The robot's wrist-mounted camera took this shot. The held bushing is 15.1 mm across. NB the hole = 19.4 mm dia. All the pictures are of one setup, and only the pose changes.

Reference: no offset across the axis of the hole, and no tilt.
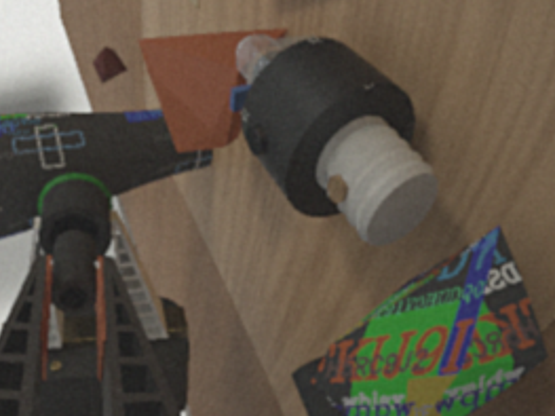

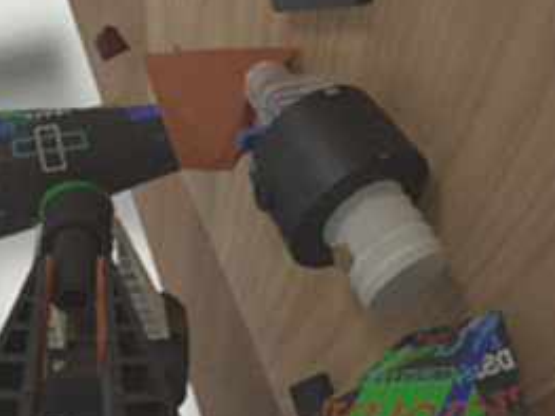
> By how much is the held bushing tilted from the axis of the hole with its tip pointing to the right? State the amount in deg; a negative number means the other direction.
-1

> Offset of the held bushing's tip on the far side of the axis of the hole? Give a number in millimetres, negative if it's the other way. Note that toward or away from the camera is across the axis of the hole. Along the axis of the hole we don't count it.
-4.4
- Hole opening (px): (76,250)
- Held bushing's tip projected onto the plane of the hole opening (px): (74,241)
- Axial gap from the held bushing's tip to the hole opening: 2.0 mm

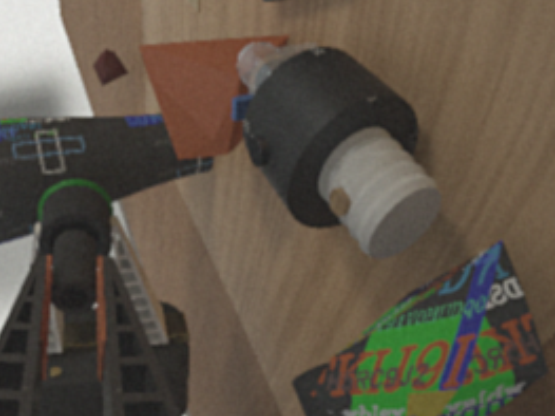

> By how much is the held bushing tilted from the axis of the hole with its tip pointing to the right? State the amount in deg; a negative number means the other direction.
0

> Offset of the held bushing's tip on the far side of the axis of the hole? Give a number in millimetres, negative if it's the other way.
-1.8
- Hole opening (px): (75,245)
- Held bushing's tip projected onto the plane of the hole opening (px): (75,241)
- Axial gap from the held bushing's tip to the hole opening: 3.6 mm

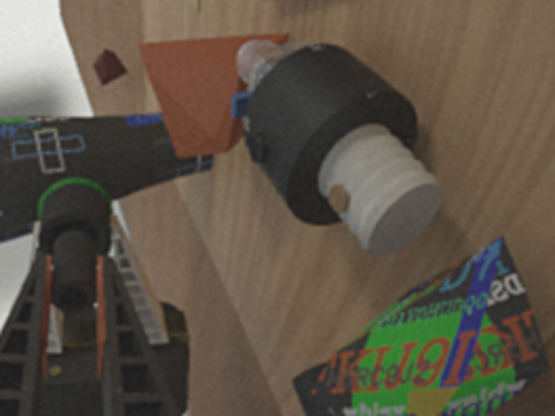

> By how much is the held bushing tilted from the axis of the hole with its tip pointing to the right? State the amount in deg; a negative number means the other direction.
0

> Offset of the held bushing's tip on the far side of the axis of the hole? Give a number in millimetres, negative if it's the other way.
-1.1
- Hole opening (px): (74,244)
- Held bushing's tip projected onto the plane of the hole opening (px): (75,241)
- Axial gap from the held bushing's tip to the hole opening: 3.6 mm

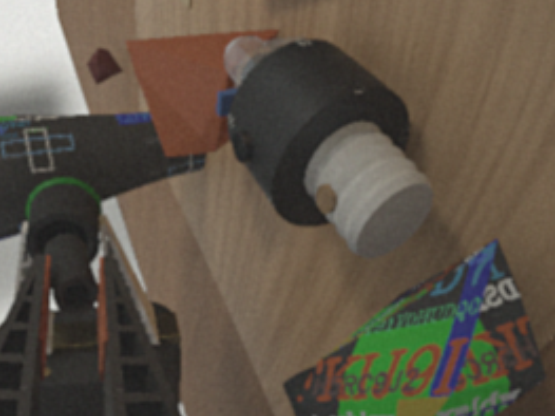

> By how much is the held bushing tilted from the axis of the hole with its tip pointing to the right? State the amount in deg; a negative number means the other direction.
-9

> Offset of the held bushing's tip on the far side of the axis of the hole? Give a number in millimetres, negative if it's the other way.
+1.9
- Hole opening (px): (62,244)
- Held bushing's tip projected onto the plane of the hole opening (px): (65,248)
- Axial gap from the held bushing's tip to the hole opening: 1.9 mm

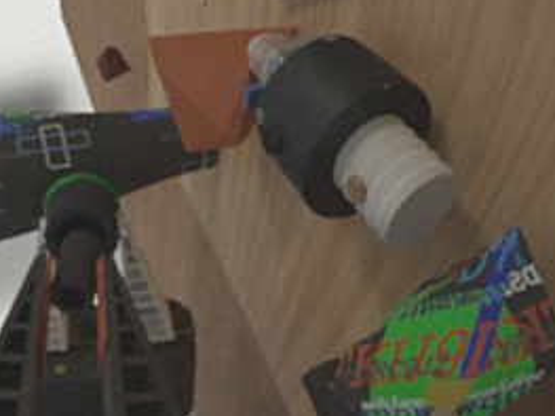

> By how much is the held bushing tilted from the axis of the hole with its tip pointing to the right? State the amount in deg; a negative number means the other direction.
+7

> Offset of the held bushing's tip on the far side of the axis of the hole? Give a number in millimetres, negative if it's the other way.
+1.2
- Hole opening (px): (81,240)
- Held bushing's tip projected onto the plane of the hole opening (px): (83,243)
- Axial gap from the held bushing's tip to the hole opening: 2.8 mm

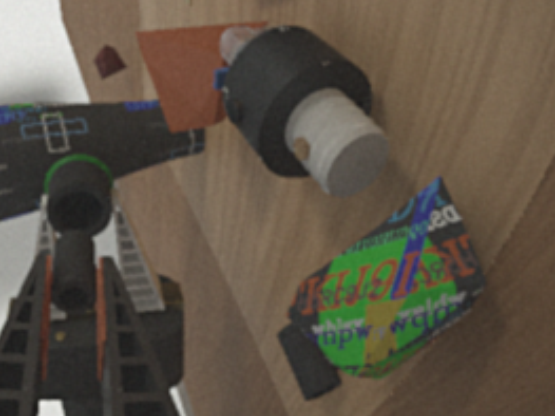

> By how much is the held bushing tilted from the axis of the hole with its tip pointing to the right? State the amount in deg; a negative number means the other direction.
0

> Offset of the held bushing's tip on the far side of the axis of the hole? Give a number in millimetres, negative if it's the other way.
-1.8
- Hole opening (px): (79,212)
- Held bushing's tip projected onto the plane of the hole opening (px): (75,209)
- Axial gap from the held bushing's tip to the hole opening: 27.0 mm

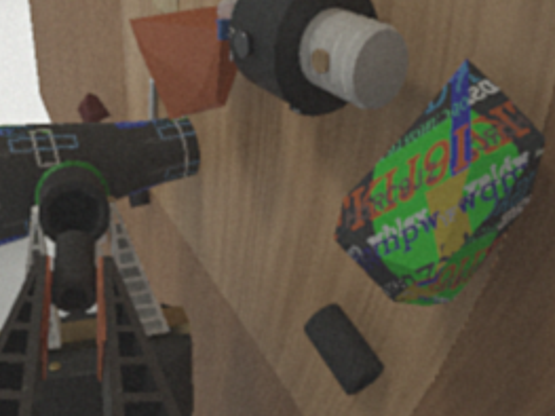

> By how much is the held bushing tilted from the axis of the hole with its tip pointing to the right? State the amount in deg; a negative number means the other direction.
+4

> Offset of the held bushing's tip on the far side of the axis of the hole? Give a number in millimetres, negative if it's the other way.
+8.0
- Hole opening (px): (74,216)
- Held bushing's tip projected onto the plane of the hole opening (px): (73,235)
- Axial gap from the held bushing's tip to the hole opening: 10.7 mm
